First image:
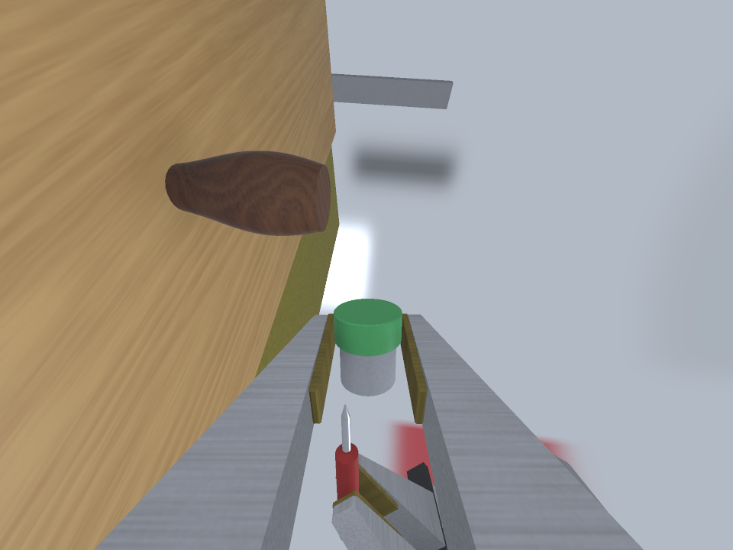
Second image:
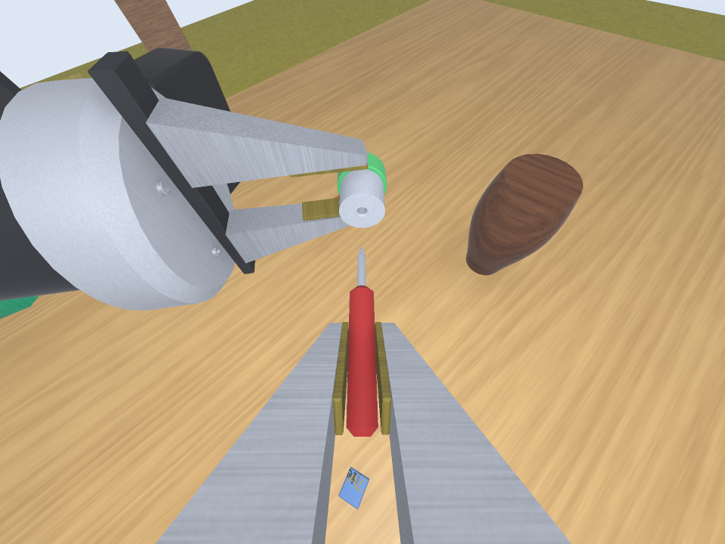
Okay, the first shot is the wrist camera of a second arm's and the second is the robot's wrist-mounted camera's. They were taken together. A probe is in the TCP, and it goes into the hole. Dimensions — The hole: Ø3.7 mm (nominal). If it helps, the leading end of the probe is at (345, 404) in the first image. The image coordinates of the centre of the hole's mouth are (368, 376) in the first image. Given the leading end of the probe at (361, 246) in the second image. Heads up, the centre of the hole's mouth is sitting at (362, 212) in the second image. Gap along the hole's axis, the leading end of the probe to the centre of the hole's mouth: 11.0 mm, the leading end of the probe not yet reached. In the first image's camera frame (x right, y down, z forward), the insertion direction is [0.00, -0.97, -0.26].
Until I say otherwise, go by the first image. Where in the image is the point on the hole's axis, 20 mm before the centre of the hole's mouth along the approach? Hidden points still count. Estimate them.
(368, 425)

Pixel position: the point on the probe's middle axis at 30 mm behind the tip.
(347, 471)

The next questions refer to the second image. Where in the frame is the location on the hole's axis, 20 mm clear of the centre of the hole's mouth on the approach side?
(362, 252)

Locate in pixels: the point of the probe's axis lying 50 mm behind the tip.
(362, 382)

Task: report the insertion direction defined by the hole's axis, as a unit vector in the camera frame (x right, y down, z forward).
[-0.01, -0.84, 0.54]

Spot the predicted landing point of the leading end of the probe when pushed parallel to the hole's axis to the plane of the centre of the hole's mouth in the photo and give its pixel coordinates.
(361, 225)

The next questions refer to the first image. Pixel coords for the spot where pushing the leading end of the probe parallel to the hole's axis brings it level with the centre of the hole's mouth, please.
(344, 377)

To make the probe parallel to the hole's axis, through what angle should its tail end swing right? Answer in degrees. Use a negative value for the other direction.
0

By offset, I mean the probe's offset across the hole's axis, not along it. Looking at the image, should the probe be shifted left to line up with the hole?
No

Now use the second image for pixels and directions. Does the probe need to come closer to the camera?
Yes.
